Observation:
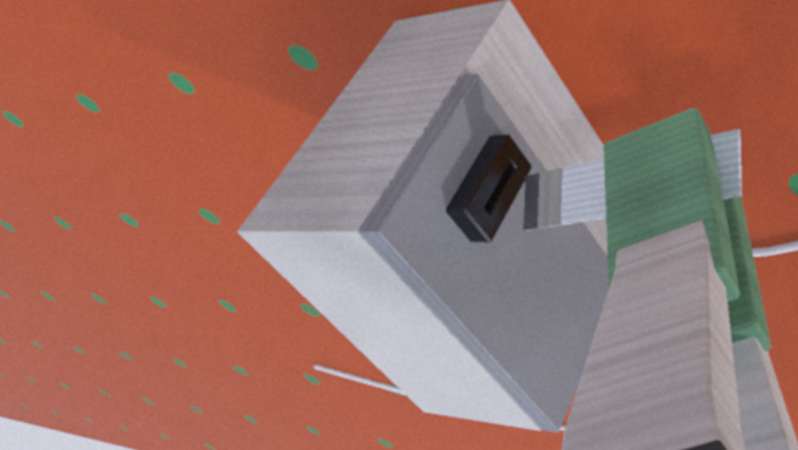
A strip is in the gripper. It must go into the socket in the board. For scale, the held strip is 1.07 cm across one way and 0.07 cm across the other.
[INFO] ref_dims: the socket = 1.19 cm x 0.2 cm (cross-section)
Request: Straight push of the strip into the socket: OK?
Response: Not yet. Swing the strip's rear end 7 degrees down in the image and 7 degrees away from the camera, pivoting on its tip. Roll it 30 degrees clockwise, as seen from its rear end. Move the strip 3.2 mm up in the image and 3.4 mm towards the camera. Then slide it straight in.

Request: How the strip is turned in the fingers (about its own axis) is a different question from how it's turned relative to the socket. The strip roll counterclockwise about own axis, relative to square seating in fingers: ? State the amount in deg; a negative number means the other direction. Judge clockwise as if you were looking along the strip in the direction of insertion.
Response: 30
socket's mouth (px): [500, 187]
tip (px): [525, 203]
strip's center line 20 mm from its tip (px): [602, 188]
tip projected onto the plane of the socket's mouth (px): [512, 203]
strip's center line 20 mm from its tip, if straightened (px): [612, 201]
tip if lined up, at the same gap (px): [513, 186]
